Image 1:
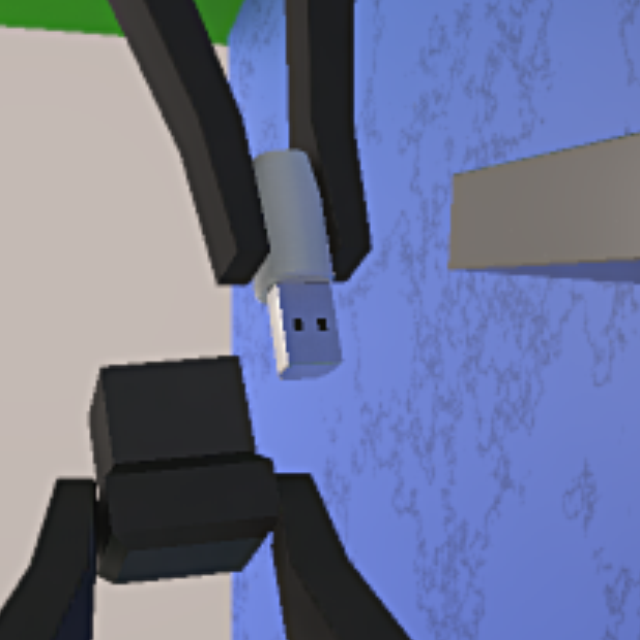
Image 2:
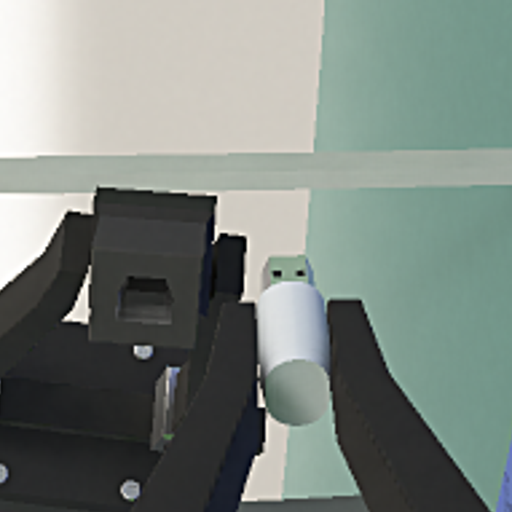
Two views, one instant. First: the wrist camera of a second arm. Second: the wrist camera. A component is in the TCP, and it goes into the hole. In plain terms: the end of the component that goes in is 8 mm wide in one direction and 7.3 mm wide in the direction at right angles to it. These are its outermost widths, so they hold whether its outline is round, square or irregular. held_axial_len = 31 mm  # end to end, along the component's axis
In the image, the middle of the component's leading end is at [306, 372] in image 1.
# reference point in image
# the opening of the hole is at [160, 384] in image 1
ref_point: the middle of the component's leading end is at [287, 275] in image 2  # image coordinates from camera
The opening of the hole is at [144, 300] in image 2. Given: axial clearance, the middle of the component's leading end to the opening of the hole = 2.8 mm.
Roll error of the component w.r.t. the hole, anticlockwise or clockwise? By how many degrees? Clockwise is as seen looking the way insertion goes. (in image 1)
6.3° anticlockwise

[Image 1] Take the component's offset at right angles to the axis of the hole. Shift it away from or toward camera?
Toward

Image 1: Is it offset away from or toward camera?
Away

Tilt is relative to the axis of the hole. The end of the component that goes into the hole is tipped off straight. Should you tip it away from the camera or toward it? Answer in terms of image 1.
toward

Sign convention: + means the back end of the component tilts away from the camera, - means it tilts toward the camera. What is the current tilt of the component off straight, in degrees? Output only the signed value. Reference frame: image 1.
-4.8

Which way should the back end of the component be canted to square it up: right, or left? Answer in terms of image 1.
It should be canted left.

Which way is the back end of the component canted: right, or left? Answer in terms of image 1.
It's canted right.

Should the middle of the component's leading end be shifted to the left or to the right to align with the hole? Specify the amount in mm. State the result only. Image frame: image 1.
19.5 mm left

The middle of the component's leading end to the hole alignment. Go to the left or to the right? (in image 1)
left
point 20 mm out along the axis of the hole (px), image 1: [139, 248]
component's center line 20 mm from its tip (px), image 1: [286, 238]
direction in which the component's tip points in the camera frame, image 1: [0.08, 0.93, -0.36]
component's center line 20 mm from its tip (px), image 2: [293, 346]
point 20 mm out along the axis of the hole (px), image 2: [135, 360]
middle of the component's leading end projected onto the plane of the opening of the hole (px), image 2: [286, 267]
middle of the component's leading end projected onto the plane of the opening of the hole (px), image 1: [310, 391]

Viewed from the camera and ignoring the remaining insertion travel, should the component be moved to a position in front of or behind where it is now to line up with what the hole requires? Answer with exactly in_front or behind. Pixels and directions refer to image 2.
behind

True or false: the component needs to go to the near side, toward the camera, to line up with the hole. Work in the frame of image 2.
False
